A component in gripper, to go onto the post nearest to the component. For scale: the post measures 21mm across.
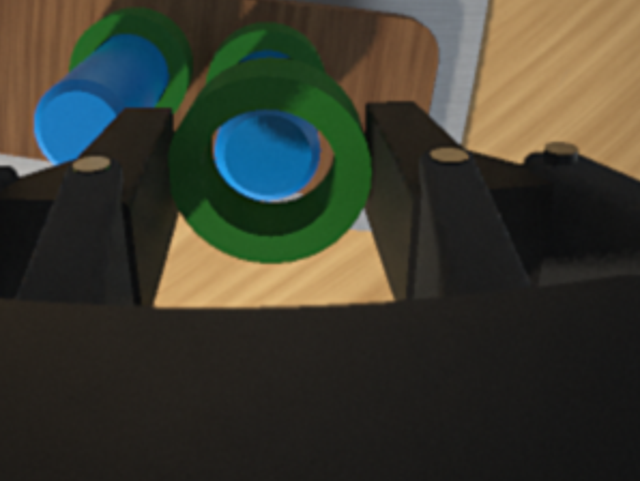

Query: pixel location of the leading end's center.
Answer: [272, 146]
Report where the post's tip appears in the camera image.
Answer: [267, 156]
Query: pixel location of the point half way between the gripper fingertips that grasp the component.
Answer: [270, 160]
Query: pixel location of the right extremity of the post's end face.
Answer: [311, 154]
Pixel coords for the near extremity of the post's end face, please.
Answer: [266, 114]
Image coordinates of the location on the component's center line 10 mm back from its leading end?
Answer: [269, 167]
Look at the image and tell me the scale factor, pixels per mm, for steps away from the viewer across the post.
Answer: 4.8
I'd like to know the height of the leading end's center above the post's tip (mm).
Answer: 9
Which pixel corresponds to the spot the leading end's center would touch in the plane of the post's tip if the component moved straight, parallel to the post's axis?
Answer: [272, 130]
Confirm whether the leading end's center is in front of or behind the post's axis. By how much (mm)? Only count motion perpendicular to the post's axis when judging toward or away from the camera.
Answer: 5 mm in front
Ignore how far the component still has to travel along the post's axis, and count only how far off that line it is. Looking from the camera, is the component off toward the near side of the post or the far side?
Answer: Near side
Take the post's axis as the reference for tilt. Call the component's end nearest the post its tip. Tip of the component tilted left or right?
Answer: Right
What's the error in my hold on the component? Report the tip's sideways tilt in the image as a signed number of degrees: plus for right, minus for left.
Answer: 3.7°
